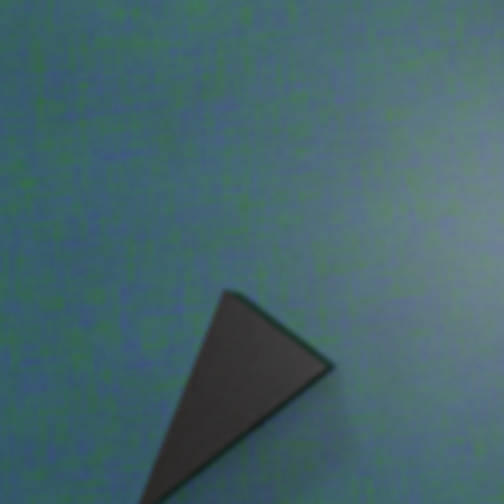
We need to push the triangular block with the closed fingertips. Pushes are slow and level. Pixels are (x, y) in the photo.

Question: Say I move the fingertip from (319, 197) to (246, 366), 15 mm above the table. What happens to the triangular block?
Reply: It slides along with almost no turn.
